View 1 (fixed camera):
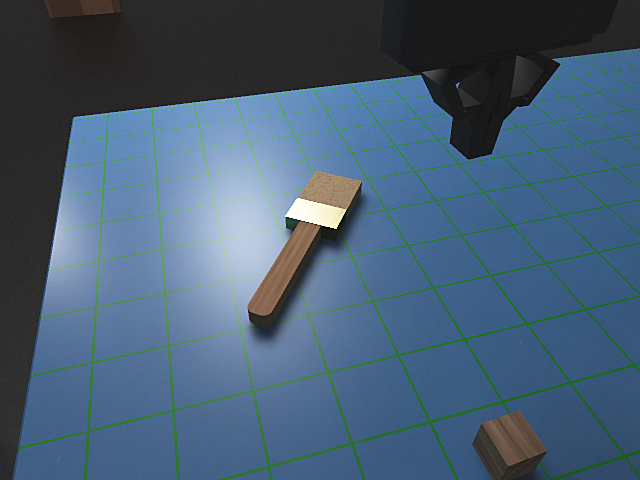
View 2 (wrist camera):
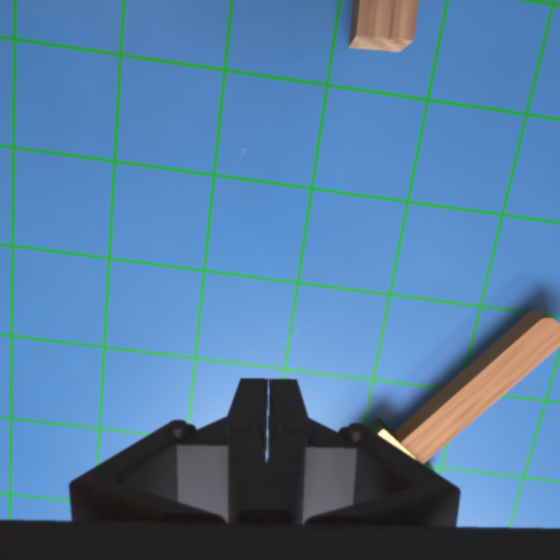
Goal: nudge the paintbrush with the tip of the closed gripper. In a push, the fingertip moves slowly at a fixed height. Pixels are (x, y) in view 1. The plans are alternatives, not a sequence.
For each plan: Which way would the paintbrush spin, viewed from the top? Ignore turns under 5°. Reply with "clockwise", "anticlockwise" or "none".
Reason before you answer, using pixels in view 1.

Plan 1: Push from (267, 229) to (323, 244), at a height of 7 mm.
Center of mass: (311, 227)
Looking along the push, its line passes 16 mm right of the center of mass.
Pushing on the right turns it counterclockwise.
Answer: anticlockwise

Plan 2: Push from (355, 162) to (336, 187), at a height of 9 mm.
Center of mass: (311, 227)
Looking along the push, its line passes 3 mm right of the center of mass.
That leaves almost no lever to turn it.
Answer: none

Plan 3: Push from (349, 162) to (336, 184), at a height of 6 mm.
Center of mass: (311, 227)
The line of the push goes through the center of mass.
That leaves almost no lever to turn it.
Answer: none

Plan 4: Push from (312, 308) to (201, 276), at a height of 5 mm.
Center of mass: (311, 227)
Looking along the push, its line passes 79 mm left of the center of mass.
Pushing on the left turns it clockwise.
Answer: clockwise

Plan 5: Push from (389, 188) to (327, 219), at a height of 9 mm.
Center of mass: (311, 227)
Looking along the push, its line passes 3 mm left of the center of mass.
The fingertip meets that side 58° from head-on, so it slides along it, and the force ends up right of the center of mass.
That turns it counterclockwise.
Answer: anticlockwise

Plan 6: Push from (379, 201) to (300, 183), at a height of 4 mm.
Center of mass: (311, 227)
Looking along the push, its line passes 56 mm right of the center of mass.
Pushing on the right turns it counterclockwise.
Answer: anticlockwise

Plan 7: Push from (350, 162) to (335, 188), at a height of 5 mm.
Center of mass: (311, 227)
Looking along the push, its line passes 1 mm left of the center of mass.
That leaves almost no lever to turn it.
Answer: none

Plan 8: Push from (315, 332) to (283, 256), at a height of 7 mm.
Center of mass: (311, 227)
Looking along the push, its line passes 31 mm left of the center of mass.
Pushing on the left turns it clockwise.
Answer: clockwise
